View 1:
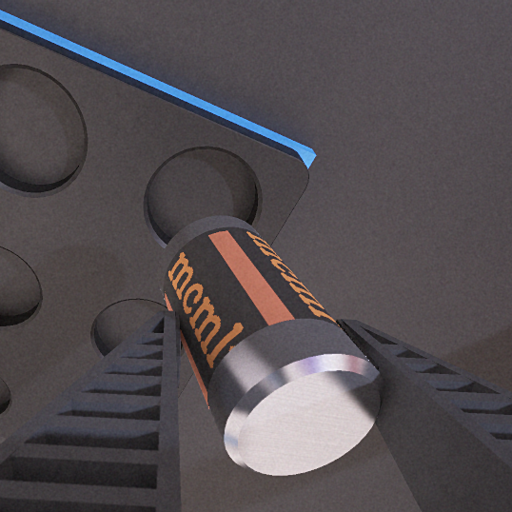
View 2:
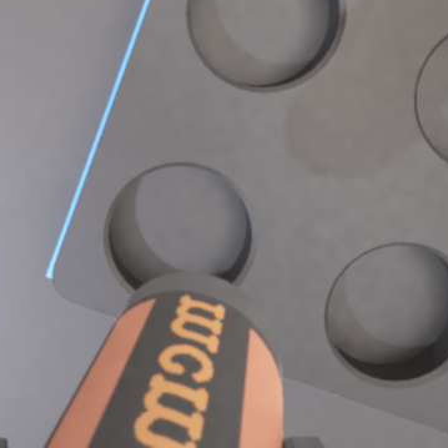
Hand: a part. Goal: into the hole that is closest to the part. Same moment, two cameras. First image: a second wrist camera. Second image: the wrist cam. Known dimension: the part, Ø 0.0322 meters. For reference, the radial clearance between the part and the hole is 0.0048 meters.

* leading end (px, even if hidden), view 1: [209, 265]
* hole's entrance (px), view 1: [202, 207]
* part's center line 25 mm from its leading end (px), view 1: [238, 311]
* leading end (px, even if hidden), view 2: [196, 346]
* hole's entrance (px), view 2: [180, 238]
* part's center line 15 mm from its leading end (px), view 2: [183, 397]
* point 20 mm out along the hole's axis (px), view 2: [186, 267]
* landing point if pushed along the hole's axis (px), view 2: [179, 248]
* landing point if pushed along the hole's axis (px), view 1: [203, 199]
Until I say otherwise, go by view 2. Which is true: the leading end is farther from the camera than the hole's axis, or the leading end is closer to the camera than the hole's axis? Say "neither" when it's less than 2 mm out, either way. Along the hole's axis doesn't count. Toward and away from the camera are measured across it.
farther
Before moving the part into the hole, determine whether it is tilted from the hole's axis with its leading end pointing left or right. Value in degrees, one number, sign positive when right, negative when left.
14.0
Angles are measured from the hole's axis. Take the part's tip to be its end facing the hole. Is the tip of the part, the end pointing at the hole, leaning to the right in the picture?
Yes
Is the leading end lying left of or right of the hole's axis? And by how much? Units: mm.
1 mm left
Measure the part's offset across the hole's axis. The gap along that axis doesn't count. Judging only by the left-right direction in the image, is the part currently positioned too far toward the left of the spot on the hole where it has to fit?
Yes
